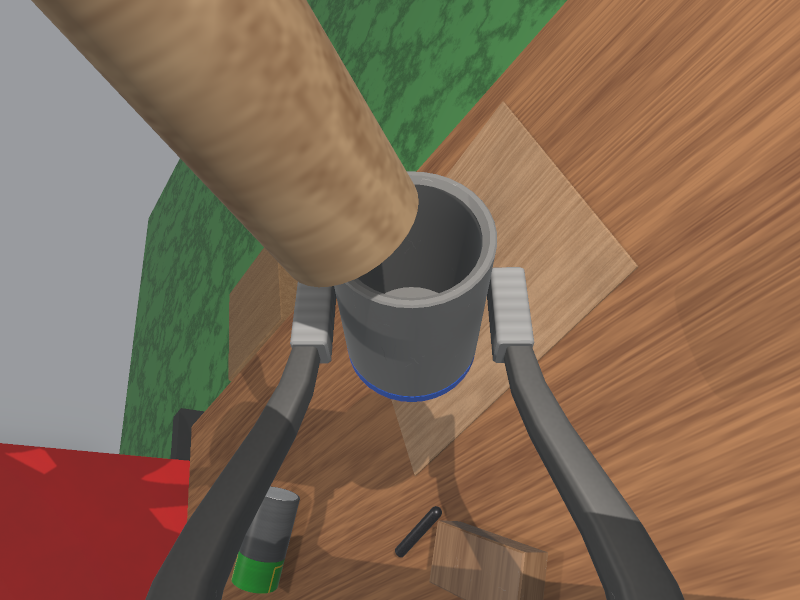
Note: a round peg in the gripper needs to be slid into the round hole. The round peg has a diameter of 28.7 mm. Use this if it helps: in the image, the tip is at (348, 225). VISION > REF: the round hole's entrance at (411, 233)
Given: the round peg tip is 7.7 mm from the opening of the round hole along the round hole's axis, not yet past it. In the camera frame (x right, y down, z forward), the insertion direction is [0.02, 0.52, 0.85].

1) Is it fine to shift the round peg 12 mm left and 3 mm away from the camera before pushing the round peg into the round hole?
Not yet. That move goes the wrong way. Swing the round peg's back end 23.7° right and 9.0° toward the camera, pivoting on its tip. Shift the round peg 12 mm right and 3 mm away from the camera. Then guide it straight in.
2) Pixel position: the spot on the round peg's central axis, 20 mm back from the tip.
(288, 144)
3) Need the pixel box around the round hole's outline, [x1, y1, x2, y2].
[339, 180, 483, 293]
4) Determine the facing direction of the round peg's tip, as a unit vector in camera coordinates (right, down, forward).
[0.43, 0.57, 0.70]
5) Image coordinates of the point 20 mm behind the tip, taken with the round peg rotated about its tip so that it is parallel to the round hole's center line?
(336, 145)
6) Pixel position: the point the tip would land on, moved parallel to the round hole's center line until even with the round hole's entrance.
(352, 249)
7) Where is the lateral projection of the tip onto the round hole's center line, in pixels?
(411, 208)
